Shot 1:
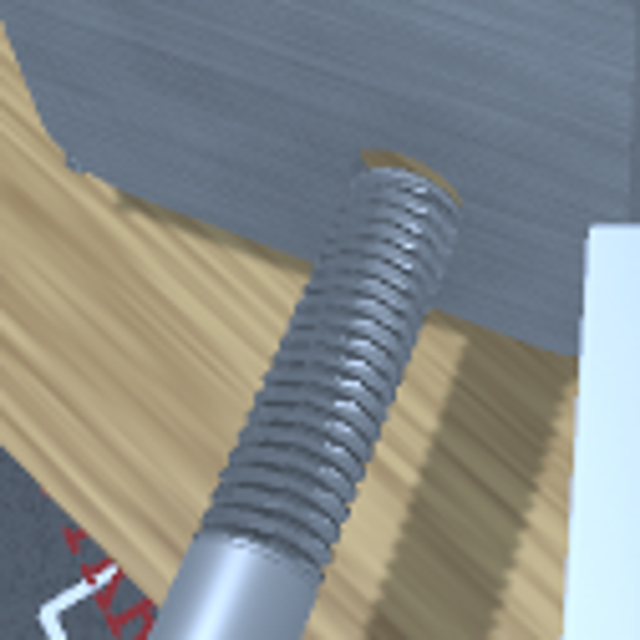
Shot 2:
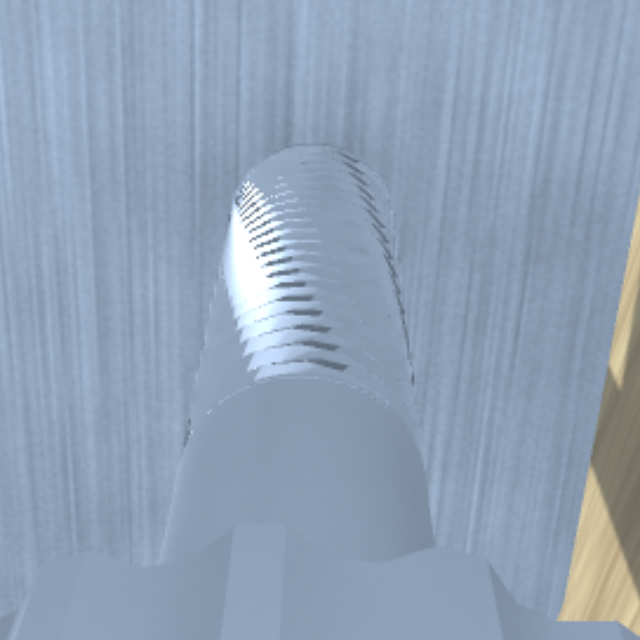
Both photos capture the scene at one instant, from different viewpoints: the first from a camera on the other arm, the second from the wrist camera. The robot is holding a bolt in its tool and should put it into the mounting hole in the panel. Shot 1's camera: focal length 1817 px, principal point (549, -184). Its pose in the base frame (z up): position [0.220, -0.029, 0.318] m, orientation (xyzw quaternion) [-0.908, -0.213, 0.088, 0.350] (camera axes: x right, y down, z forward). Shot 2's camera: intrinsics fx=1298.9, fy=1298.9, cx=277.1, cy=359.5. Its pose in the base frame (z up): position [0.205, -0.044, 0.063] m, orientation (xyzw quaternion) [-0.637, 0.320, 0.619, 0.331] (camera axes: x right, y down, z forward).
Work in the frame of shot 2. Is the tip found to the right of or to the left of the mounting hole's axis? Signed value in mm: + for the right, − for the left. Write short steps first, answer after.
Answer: Tip at (312, 218), mounting hole at (311, 220)
Gap along the axis ≈ 2.2 mm
Pushed straight in, it lands at (311, 210)
Its miss has a component of 0.7 px to the right
Scale that way ≈ 8.07 px/mm
Offset = 0.7 / 8.07 = 0.1 mm
Answer: 0.1
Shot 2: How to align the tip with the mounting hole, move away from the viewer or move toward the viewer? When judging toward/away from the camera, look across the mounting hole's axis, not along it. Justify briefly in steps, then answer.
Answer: Shot 2: tip at (312, 218), mounting hole at (311, 220)
Shot 1: tip at (408, 201), mounting hole at (406, 187)
Let g be the gap along the axis, d the offset away from shot 2's camera, and s the offset to the right in shot 2
s ≈ 0.1 mm
In shot 2 it looks -0.3 mm out along the axis: 0.41 g + 0.91 d = -0.3
In shot 1 it looks 1.8 mm out along the axis: 0.9 g + 0.17 d + 0.41 s = 1.8
Solving: g = 2.2 mm, d = -1.3 mm
Answer: Away
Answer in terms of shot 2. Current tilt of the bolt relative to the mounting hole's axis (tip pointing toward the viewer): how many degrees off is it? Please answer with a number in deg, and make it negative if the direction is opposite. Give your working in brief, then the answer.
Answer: If it were straight, the bolt would be seen about 24° from end-on
It's seen about 19° from end-on
Its back end leans 24 - 19 = 5° toward the viewer, so its tip points away from the viewer
Answer: -5
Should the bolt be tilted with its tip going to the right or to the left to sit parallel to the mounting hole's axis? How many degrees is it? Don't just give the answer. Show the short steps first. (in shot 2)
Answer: Tip at (312, 218)
50 mm back along its center line: (304, 407)
If it were straight, that would be at (324, 450)
The difference has a component of 17.6 px to the left
At about 11.33 px/mm, that's 17.6 / 11.33 = 1.6 mm
Its back end leans asin(1.6 / 50) = 2° that way, so its tip points to the right
Answer: 2 degrees left
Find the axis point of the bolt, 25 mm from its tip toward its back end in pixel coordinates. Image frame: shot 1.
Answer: (352, 334)
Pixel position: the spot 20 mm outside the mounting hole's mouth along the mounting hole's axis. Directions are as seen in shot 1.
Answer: (352, 290)
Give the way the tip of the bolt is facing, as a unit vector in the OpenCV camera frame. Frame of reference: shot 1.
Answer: [0.29, -0.68, 0.67]
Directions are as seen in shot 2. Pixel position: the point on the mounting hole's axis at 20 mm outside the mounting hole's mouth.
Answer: (315, 295)
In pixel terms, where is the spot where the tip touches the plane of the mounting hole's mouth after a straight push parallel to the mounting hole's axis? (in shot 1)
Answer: (414, 189)
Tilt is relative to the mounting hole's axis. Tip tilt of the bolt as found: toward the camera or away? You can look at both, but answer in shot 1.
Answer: As found, the tip is tilted 4° away from the camera.
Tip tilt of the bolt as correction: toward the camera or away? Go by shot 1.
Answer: As correction, the tip should be tilted 4° toward the camera.
